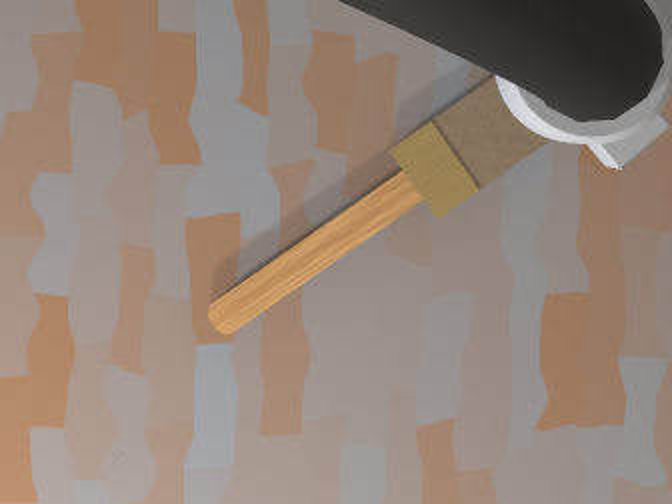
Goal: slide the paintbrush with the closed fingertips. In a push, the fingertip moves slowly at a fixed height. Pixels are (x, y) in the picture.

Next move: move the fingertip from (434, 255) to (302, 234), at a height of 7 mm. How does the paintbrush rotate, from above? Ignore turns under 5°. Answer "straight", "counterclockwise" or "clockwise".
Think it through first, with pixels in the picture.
In the picture, it goes mostly left.
The center of mass is at (402, 192).
The push's line passes below the center of mass.
Pushing left, below the center of mass, turns it clockwise.
Answer: clockwise
